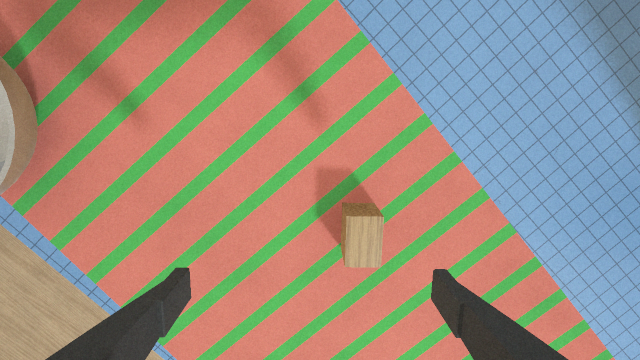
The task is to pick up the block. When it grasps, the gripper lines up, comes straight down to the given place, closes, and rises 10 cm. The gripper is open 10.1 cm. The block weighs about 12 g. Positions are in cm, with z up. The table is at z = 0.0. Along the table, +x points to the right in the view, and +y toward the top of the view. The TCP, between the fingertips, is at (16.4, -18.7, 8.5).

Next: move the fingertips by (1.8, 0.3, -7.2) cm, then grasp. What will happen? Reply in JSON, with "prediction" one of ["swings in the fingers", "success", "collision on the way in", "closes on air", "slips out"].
{"prediction": "success"}
